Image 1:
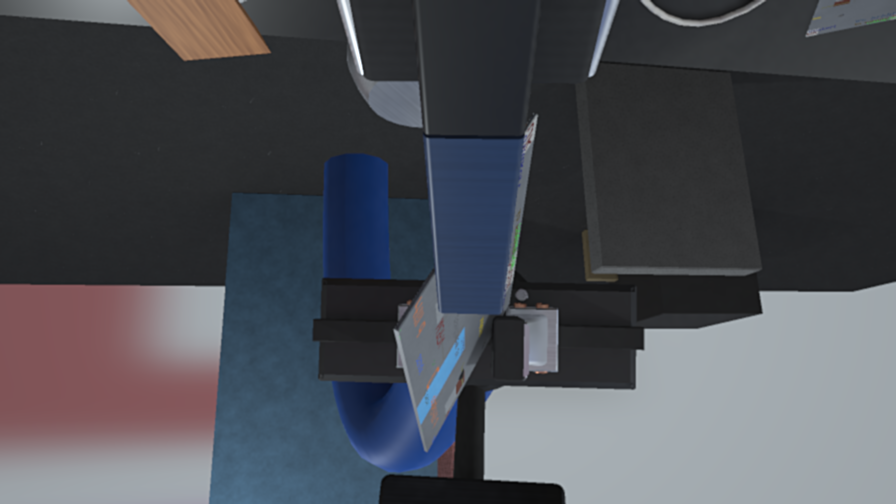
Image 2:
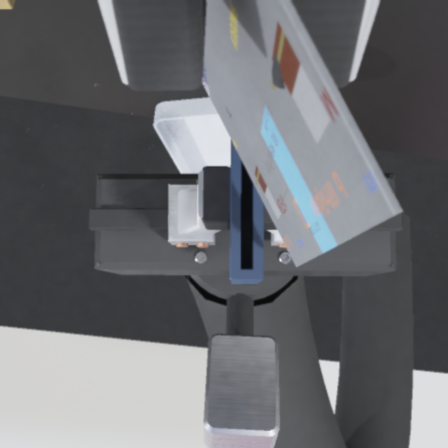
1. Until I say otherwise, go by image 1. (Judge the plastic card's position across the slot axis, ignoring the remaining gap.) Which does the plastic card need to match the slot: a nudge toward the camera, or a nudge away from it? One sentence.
It needs a nudge away from the camera.
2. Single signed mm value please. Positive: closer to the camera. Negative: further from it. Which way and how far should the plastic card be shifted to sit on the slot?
-3.8
